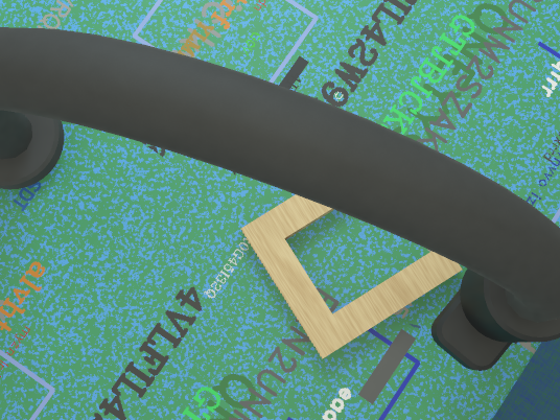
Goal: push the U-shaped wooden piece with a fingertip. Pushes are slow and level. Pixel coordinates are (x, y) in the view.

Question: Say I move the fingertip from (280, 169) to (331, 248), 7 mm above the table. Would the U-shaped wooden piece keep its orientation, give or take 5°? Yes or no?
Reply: Yes
